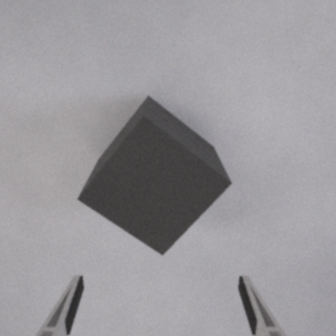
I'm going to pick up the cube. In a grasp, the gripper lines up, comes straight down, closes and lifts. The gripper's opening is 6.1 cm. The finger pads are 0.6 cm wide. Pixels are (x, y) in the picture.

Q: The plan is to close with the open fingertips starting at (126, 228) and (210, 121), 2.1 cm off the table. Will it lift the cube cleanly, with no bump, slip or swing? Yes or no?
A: Yes
